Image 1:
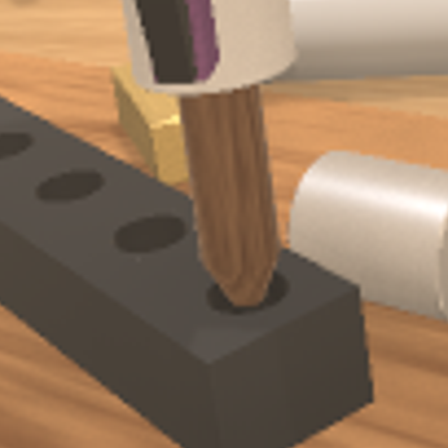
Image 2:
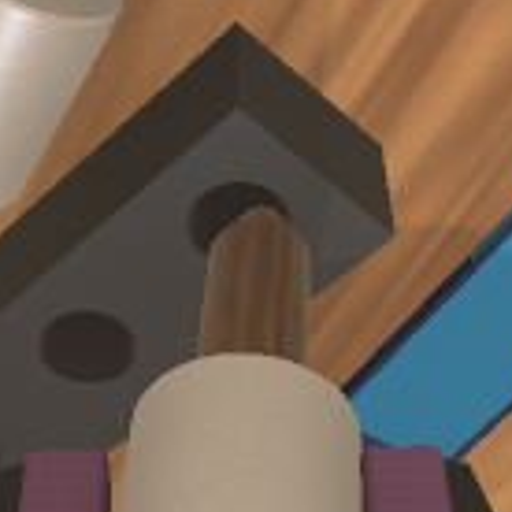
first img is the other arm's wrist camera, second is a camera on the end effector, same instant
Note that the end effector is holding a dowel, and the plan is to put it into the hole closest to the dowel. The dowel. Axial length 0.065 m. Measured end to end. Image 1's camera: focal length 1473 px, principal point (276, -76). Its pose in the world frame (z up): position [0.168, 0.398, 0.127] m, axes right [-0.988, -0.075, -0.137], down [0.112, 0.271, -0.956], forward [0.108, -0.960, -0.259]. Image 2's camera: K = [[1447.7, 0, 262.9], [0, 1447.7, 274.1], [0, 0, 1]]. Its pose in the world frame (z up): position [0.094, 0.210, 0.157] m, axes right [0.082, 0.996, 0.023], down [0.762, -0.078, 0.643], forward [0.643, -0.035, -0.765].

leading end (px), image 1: (247, 298)
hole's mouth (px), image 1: (247, 291)
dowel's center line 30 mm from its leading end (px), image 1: (220, 103)
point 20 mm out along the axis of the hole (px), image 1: (228, 167)
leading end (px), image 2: (262, 222)
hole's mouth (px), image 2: (239, 224)
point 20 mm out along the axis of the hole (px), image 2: (241, 336)
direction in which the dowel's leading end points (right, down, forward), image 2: [0.05, -0.64, 0.76]
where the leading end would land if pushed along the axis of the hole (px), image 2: (262, 220)
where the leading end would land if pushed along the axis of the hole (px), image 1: (247, 300)
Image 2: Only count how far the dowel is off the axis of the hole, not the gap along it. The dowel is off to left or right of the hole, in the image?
Right
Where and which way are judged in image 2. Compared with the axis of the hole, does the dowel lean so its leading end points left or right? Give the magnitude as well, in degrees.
right, 4 degrees
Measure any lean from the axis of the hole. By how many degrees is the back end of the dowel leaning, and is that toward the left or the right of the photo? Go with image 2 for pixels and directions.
4°, toward the left.
